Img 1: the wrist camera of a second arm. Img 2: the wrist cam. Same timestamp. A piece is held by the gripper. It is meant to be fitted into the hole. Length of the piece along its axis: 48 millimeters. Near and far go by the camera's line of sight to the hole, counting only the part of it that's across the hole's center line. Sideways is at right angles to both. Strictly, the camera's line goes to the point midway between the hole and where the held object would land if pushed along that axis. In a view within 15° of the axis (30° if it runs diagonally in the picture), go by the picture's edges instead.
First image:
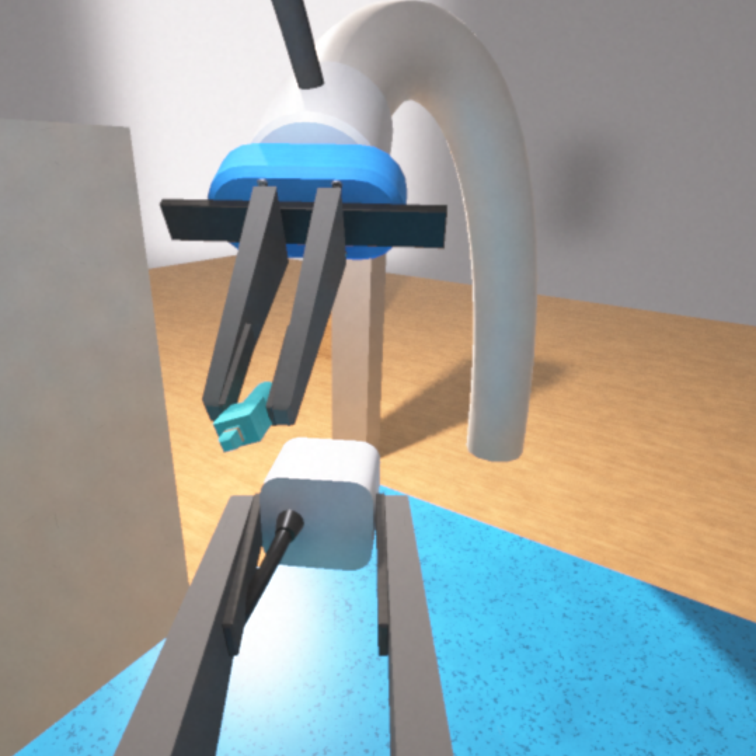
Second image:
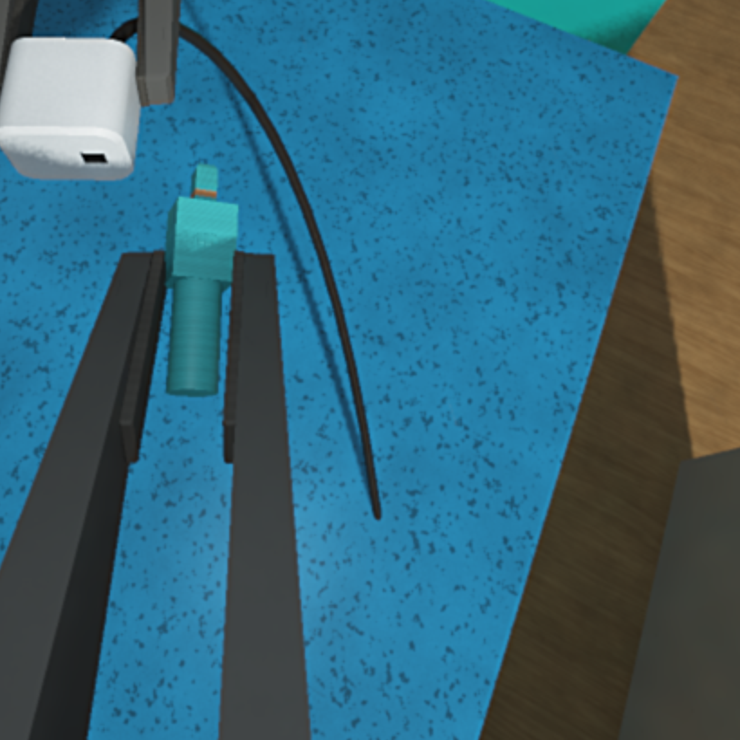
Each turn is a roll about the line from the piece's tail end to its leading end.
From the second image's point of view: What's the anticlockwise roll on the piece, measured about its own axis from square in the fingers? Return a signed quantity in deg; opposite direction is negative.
-18.9
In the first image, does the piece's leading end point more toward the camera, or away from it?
toward
